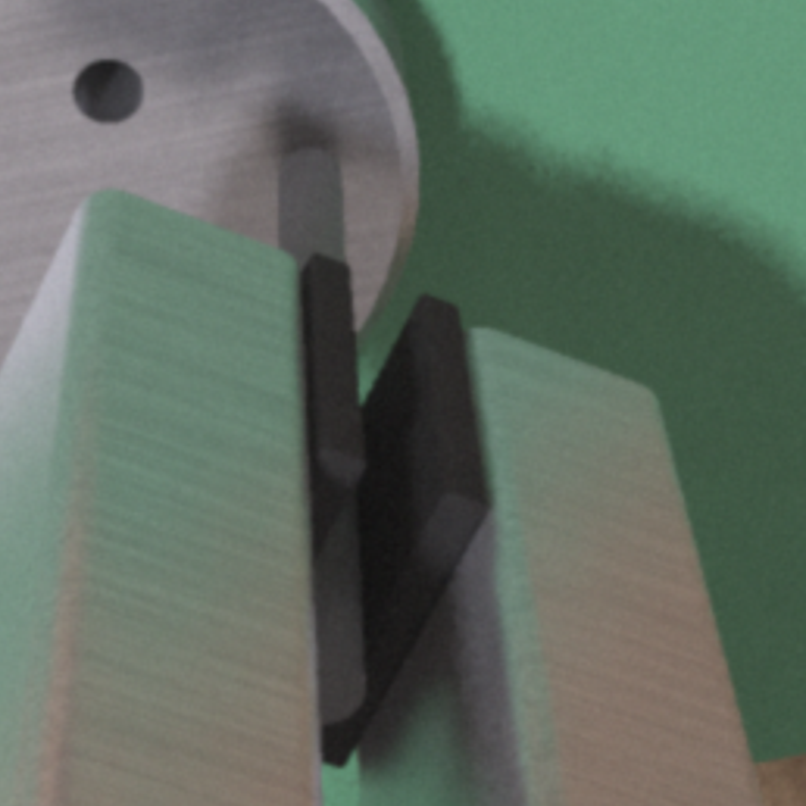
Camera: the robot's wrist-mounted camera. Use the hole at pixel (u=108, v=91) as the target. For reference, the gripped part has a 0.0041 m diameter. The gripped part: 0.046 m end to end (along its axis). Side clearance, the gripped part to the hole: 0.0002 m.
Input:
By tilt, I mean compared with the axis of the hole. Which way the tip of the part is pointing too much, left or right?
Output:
It points too much to the right.
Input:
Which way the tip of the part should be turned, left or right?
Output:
It should be turned to the left.
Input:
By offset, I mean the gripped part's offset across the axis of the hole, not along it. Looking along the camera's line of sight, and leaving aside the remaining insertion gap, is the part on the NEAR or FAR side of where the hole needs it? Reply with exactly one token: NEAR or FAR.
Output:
FAR
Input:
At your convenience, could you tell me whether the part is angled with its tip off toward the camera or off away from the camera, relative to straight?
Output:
Toward
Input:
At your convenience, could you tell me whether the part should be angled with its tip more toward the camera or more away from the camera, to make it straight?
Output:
Away
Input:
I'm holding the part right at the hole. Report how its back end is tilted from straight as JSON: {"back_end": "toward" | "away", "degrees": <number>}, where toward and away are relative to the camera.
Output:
{"back_end": "away", "degrees": 3}
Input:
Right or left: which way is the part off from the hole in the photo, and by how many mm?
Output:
Right, 13 mm
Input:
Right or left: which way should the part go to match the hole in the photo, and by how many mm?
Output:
Left, 13 mm
